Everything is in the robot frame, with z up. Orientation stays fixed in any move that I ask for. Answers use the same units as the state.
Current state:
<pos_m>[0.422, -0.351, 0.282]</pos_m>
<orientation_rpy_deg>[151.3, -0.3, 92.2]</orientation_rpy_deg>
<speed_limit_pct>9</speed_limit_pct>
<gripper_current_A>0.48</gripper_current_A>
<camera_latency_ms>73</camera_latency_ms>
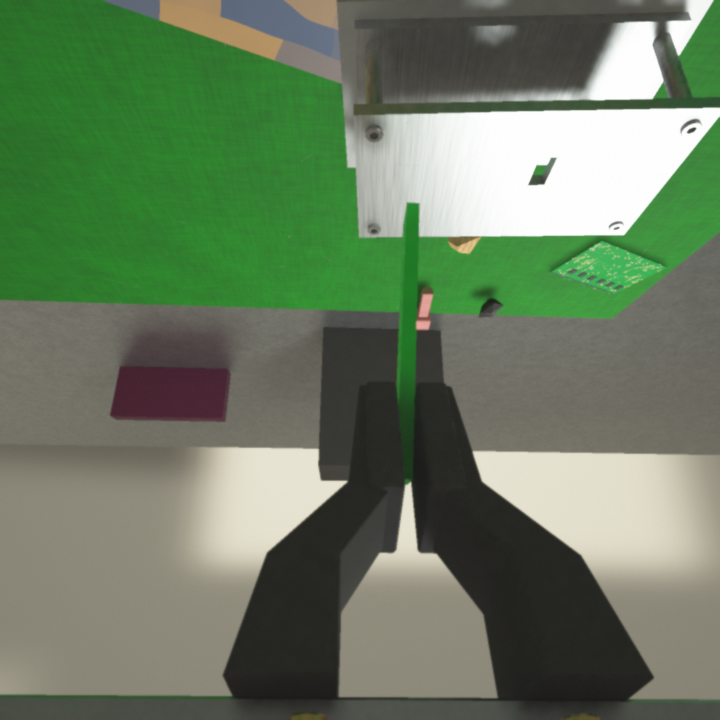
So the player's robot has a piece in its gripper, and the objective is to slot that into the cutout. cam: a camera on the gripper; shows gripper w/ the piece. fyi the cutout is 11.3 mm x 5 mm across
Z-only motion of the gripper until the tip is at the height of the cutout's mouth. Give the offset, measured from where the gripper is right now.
[0.000, 0.000, -0.016]
